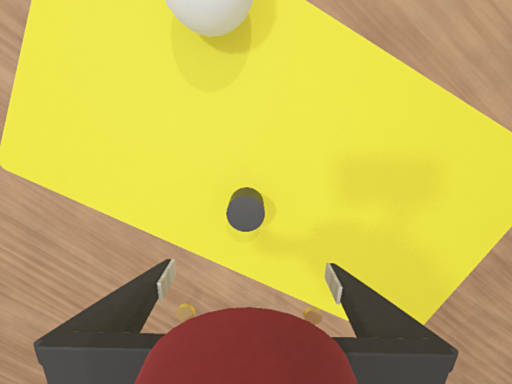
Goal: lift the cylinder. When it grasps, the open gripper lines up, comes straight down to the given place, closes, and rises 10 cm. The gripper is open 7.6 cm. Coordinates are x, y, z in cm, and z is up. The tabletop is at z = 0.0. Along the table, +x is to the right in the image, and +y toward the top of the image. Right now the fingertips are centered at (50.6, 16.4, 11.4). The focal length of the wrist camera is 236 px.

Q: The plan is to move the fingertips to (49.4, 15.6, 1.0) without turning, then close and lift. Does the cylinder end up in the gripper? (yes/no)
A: yes

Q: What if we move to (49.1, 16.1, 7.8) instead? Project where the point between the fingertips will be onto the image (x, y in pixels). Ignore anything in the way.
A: (228, 240)

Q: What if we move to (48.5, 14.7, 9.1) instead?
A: (217, 269)

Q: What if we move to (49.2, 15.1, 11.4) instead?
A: (223, 289)

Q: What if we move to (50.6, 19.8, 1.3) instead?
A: (252, 166)

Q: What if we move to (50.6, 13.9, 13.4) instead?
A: (250, 341)

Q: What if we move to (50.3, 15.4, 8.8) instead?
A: (246, 256)

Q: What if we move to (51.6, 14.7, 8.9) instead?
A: (267, 267)

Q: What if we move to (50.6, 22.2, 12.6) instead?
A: (249, 155)
